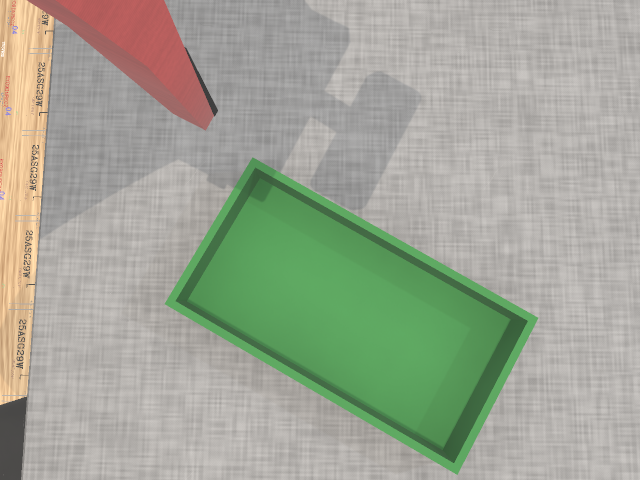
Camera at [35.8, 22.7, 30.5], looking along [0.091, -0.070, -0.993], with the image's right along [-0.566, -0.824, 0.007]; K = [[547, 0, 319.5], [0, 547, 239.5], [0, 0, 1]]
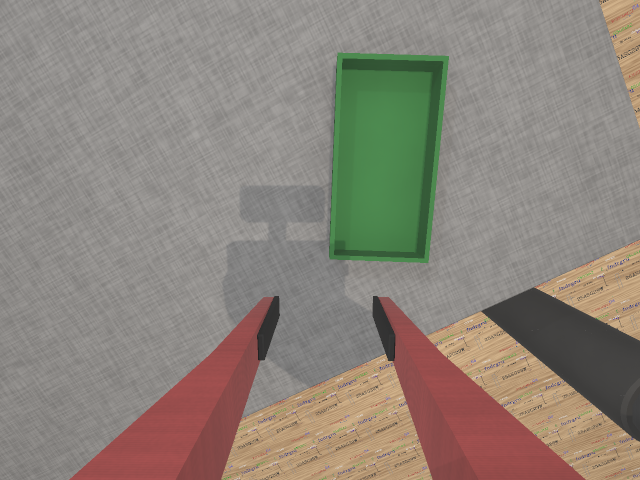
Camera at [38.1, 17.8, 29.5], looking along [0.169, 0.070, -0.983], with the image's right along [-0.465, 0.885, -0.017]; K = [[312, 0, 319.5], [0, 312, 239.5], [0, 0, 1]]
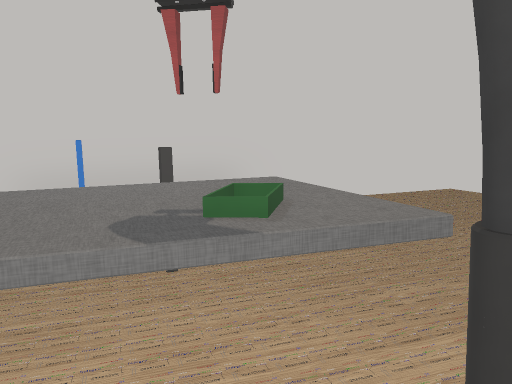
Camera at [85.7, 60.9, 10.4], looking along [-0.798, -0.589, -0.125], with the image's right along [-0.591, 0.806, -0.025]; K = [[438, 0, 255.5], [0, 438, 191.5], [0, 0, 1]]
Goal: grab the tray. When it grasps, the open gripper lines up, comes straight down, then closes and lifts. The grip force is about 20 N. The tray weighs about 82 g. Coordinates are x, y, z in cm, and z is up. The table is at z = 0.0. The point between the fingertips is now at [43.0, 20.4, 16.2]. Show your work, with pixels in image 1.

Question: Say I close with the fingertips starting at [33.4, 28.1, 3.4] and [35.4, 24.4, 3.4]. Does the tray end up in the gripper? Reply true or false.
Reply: Open fingertips: [251, 408] and [292, 330]
Their height above the table: 3.4 cm
Way in: clear.
Between the pads: nothing. They close 0.7 cm short of it.
Answer: false
